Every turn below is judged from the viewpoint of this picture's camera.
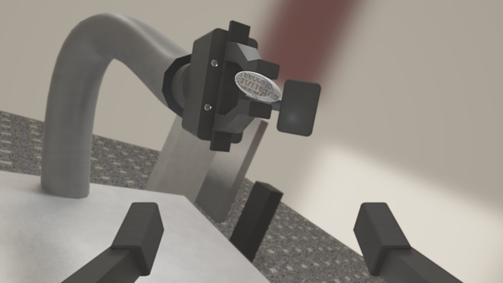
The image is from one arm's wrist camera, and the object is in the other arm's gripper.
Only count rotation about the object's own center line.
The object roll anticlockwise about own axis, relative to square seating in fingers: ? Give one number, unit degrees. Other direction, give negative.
-13
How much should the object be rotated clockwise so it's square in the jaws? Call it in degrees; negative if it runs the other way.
-13
